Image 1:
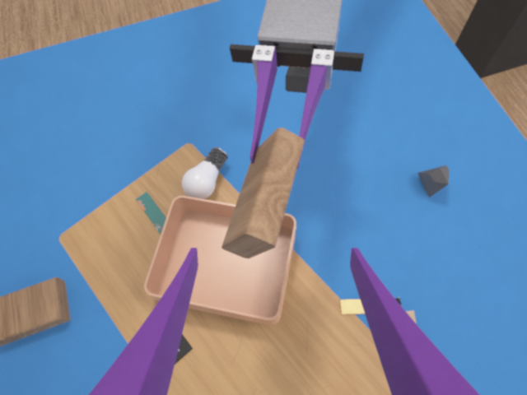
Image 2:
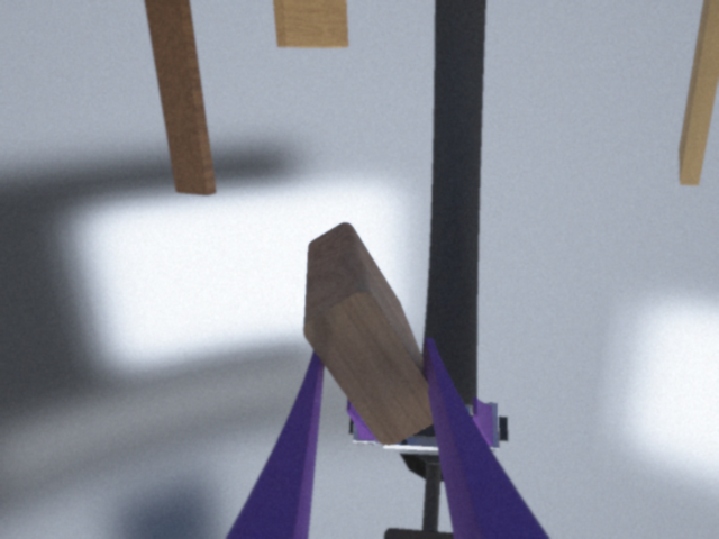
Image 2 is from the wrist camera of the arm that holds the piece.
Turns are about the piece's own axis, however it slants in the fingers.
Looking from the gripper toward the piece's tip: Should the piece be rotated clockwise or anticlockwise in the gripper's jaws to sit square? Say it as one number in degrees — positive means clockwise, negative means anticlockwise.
31
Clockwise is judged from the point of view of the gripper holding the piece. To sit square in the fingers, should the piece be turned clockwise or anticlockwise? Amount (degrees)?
clockwise, 31°
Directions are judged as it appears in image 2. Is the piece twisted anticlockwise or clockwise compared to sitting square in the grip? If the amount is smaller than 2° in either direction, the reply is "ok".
anticlockwise
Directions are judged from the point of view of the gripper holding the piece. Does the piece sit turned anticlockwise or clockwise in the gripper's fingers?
anticlockwise
